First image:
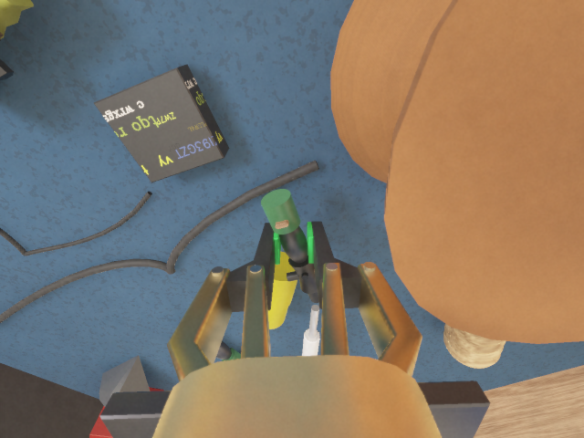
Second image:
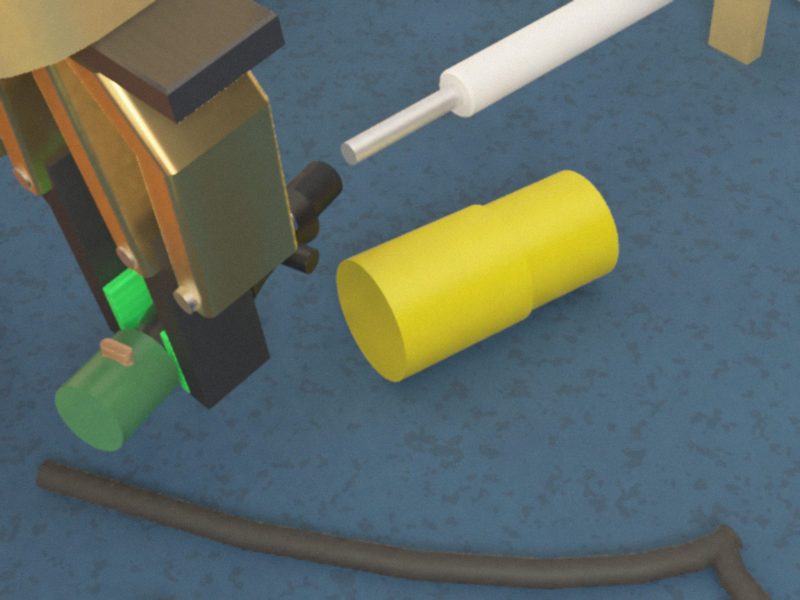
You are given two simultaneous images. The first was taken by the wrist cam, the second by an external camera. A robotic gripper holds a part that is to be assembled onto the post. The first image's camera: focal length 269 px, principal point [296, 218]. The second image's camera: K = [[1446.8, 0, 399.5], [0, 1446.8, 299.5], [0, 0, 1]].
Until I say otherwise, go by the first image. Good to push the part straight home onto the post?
No. Swing the part's tail end 18 degrees to the right and 6 degrees away from the viewer, pivoting on its leading end. Shift the part 3.9 mm toward the viewer. Then guide it straight on.
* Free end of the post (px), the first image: [315, 307]
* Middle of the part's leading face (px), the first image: [317, 297]
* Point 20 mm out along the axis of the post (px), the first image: [318, 287]
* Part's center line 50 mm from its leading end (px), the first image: [294, 243]
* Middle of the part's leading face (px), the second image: [325, 178]
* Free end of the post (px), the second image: [348, 154]
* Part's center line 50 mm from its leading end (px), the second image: [190, 316]
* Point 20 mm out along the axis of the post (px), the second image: [275, 194]
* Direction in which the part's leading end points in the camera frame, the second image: [0.49, -0.59, 0.64]
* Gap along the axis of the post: 6.2 mm
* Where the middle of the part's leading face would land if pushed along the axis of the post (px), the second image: [346, 166]
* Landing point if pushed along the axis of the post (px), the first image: [316, 303]
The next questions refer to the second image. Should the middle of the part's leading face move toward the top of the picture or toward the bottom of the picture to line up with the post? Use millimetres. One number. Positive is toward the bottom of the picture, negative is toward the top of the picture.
-2.1
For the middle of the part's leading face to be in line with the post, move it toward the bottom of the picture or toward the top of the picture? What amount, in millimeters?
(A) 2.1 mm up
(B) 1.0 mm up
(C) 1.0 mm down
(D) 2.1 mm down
A
